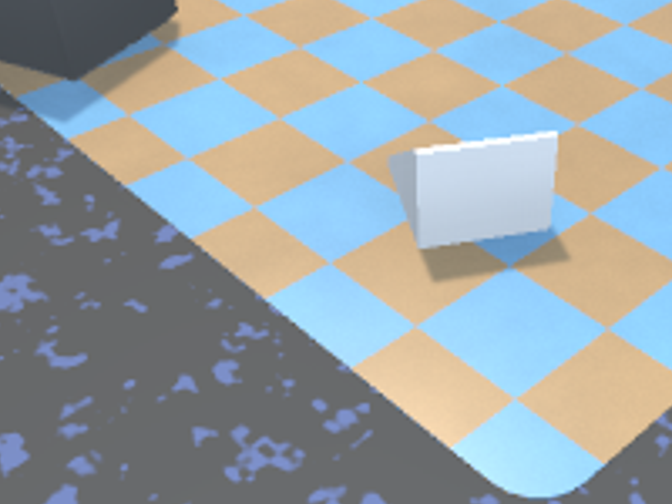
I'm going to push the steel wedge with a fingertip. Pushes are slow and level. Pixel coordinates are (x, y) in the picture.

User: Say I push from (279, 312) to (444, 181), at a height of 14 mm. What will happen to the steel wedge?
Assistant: It slides along with almost no turn.
